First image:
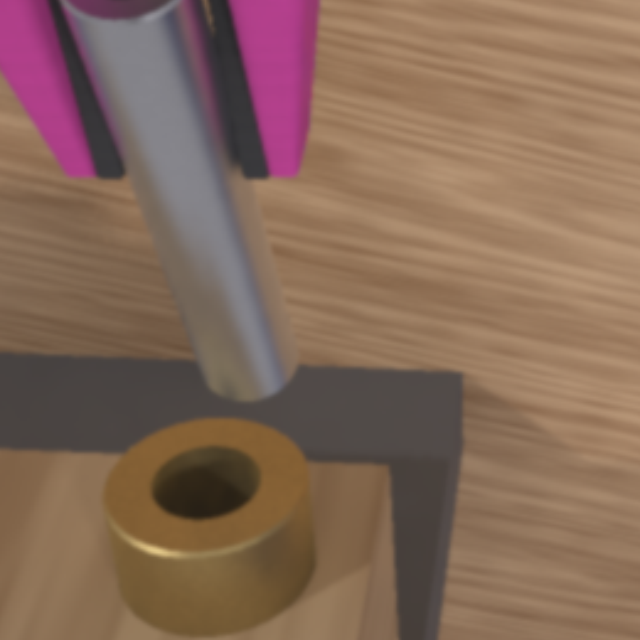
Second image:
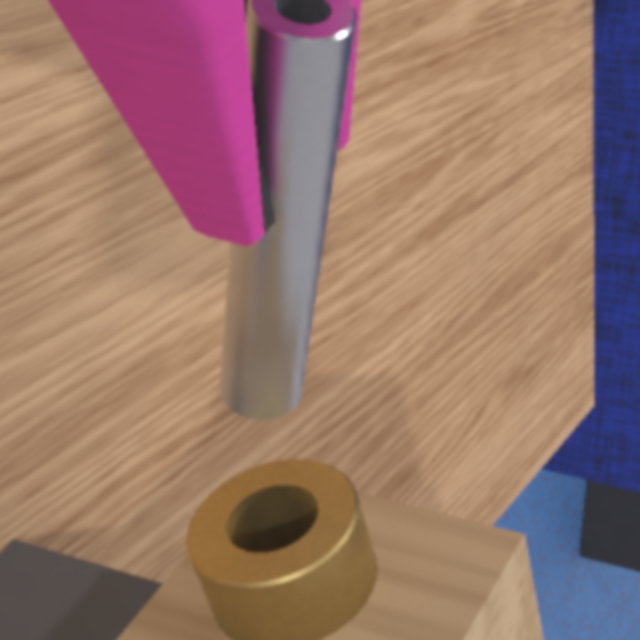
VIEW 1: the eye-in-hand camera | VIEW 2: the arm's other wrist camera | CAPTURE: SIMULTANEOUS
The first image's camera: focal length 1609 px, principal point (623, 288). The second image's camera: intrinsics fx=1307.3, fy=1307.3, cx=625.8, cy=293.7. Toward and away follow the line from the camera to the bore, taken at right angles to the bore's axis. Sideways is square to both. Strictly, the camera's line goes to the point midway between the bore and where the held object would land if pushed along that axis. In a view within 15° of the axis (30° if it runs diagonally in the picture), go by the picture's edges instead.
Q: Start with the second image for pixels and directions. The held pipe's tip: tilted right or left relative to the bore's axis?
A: Left

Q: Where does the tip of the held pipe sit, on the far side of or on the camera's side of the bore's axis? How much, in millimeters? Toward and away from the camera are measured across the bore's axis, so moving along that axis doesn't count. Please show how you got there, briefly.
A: The second image: tip at (261, 387), bore at (272, 517)
The first image: tip at (249, 358), bore at (206, 482)
Let g be the gap along the axis, d the offset away from the second image's camera, and s the offset to the right in the second image
s ≈ 3.8 mm
In the second image it looks 15.8 mm out along the axis: 0.73 g + 0.69 d - 0.01 s = 15.8
In the first image it looks 6.1 mm across the axis (right is positive): 0.88 d + 0.48 s = 6.1
Solving: g = 17.1 mm, d = 4.9 mm
Answer: 4.9 mm to the far side

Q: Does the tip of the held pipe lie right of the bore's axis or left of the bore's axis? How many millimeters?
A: 3.8 mm right

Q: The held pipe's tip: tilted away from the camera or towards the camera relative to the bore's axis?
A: Away

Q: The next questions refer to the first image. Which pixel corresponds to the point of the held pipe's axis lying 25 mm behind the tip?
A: (205, 223)

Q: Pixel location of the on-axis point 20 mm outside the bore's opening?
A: (185, 340)

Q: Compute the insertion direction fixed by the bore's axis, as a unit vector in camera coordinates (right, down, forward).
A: [-0.05, 0.80, 0.59]

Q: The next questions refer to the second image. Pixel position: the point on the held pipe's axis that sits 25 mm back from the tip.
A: (276, 249)

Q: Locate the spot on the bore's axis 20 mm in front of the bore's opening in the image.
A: (232, 404)

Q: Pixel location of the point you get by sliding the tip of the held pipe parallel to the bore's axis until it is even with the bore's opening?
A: (292, 483)

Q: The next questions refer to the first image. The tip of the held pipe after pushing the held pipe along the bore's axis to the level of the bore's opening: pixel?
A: (263, 478)

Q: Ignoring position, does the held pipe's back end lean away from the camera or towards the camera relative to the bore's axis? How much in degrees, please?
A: 20° towards

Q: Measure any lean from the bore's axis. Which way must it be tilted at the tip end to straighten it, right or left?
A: left

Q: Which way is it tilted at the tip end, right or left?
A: right
